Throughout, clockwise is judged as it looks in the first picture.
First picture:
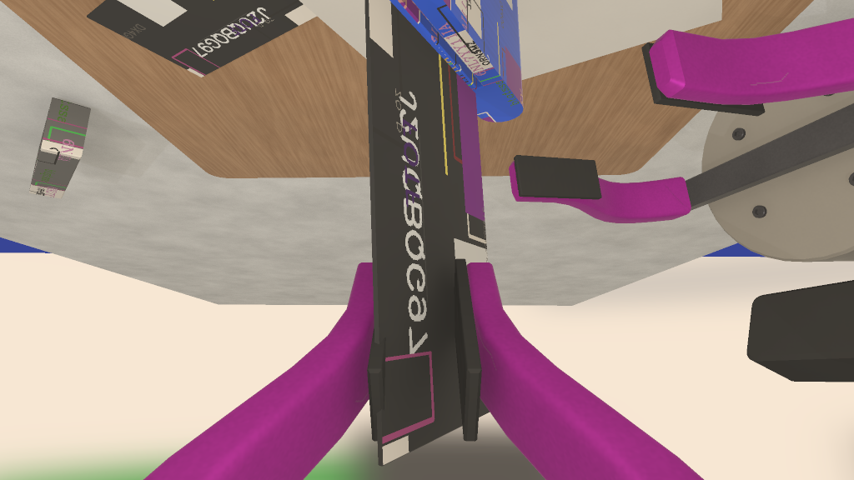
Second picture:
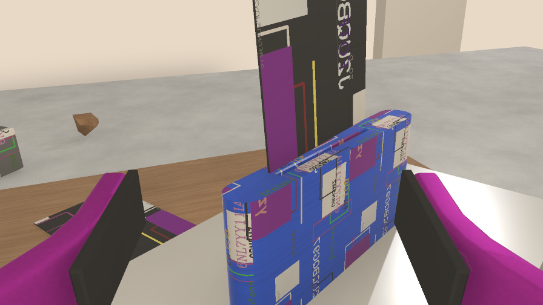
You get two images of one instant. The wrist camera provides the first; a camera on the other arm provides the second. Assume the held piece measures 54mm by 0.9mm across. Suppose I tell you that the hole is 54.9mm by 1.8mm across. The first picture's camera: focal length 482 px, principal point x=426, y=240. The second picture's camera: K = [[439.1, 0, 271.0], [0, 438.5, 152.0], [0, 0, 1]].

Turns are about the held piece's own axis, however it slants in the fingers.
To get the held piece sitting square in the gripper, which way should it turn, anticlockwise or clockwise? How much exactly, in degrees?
28 deg clockwise
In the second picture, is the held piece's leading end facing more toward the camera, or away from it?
Away
